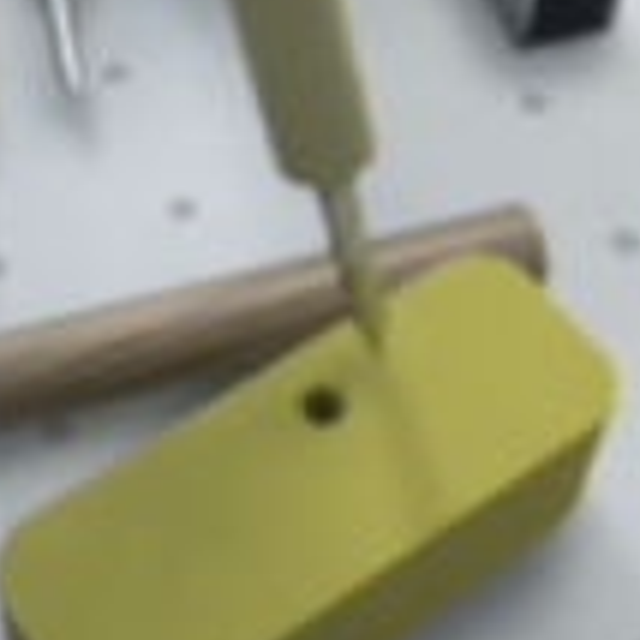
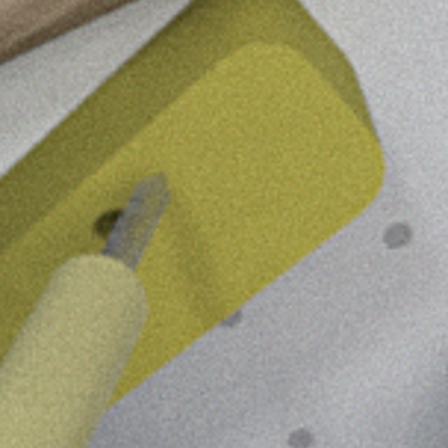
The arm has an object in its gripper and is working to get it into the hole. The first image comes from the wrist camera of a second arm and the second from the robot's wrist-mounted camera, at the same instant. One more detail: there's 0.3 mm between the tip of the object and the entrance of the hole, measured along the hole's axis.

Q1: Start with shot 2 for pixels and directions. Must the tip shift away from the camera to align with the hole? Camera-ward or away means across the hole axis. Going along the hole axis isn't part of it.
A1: Yes
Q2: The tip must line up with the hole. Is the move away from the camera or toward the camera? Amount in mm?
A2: 9.1 mm away
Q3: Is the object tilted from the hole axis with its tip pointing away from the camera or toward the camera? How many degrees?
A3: 5 degrees away
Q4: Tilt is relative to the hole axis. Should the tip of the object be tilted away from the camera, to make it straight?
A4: No
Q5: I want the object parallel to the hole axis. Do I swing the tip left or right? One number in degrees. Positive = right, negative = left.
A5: -14
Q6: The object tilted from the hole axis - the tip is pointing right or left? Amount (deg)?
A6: 14 degrees right
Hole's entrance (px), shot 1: (322, 406)
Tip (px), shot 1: (379, 353)
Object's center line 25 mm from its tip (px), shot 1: (347, 233)
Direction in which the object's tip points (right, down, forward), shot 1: [0.22, 0.65, 0.73]
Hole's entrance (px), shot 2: (116, 230)
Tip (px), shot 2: (163, 173)
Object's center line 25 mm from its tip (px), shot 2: (125, 248)
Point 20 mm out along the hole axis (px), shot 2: (118, 301)
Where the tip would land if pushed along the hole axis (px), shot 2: (163, 172)
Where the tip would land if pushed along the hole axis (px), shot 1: (379, 354)
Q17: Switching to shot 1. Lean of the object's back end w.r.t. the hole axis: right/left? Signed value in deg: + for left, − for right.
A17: +15
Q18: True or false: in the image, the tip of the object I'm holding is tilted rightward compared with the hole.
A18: True
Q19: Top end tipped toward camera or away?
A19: away
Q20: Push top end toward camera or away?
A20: toward
